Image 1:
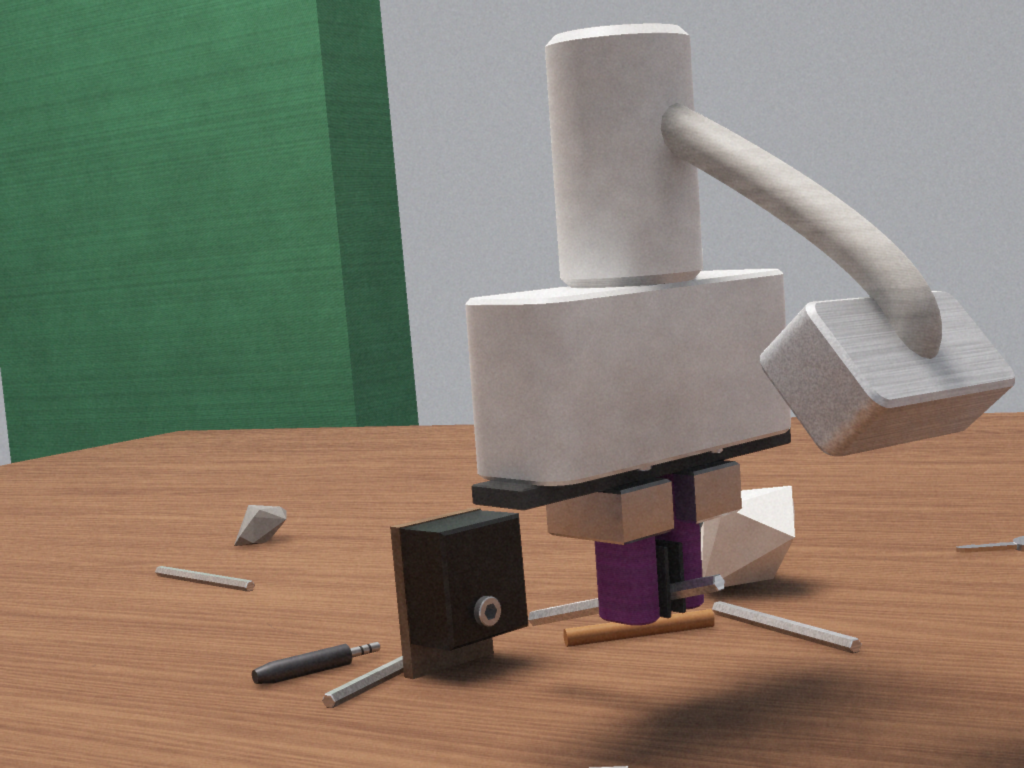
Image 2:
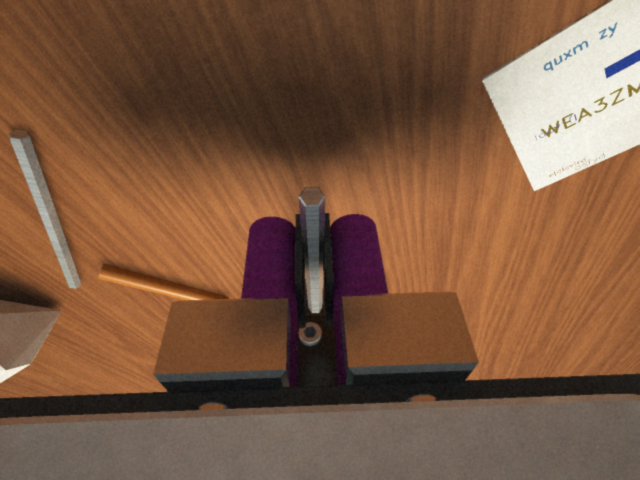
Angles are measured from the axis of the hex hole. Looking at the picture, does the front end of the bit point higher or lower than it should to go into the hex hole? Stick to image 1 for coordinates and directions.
lower

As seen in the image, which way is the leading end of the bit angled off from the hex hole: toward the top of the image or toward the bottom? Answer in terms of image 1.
bottom

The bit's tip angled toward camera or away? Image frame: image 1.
away

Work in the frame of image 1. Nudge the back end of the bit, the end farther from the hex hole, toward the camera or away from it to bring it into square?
Away from it

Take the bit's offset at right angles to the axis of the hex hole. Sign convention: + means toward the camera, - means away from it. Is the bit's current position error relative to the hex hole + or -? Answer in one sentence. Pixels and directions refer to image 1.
The error is +.
